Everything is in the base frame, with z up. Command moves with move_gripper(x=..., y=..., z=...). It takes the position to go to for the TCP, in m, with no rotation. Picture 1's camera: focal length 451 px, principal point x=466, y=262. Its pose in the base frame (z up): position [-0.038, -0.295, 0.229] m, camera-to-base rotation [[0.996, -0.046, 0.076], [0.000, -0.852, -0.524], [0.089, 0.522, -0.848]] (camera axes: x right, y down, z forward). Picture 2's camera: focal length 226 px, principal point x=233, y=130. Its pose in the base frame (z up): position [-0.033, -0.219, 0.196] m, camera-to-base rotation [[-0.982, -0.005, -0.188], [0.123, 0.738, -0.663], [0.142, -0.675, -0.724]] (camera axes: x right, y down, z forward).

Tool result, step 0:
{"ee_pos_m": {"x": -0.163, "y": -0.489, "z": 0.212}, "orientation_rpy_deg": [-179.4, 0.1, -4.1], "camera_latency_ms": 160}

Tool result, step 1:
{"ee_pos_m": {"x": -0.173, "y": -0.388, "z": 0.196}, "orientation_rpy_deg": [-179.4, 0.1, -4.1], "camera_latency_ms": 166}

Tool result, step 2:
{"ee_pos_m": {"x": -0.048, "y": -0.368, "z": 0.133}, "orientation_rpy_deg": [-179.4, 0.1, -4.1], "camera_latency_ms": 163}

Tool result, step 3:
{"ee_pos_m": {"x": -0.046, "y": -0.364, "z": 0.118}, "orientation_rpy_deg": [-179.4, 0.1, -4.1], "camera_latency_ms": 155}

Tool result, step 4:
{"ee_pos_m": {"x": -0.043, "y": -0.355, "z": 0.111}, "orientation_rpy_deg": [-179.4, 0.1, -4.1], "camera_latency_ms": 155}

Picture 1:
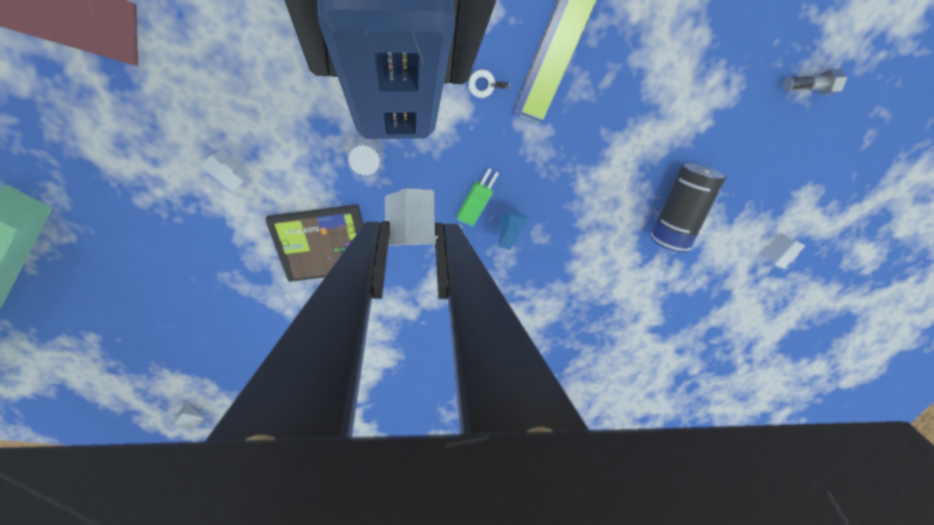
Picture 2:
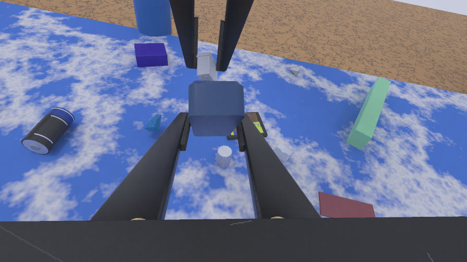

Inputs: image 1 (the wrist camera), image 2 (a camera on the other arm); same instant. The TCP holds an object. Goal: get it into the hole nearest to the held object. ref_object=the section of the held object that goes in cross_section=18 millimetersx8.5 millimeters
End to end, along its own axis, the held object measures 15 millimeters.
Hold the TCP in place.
move_gripper(x=-0.043, y=-0.355, z=0.111)
